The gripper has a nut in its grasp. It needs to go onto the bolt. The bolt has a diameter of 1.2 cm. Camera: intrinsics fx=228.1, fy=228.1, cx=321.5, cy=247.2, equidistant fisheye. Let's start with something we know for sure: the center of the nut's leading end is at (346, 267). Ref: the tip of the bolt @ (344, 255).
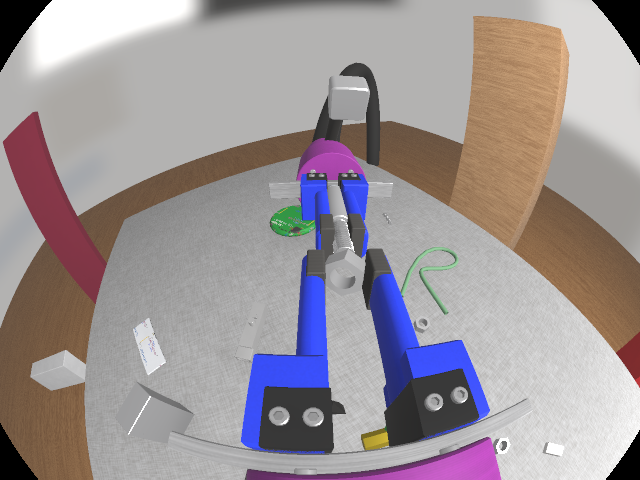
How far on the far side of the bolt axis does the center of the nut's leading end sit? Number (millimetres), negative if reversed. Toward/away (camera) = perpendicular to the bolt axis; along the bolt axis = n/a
0

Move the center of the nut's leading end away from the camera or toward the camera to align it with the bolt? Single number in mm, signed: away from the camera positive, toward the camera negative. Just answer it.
0

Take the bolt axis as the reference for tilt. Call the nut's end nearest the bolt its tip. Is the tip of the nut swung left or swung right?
It's swung right.

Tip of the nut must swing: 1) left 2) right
1

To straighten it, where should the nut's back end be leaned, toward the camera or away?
It should be leaned away from the camera.
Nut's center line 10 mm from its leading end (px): (342, 278)
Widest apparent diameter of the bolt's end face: 21 px
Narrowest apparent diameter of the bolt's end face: 16 px
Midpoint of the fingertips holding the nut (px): (344, 269)
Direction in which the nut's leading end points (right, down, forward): [0.28, -0.45, 0.85]
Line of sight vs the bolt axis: 40.4 deg
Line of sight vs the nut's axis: 33.6 deg
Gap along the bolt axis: 10 mm
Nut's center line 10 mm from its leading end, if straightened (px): (349, 281)
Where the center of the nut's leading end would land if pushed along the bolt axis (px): (344, 255)
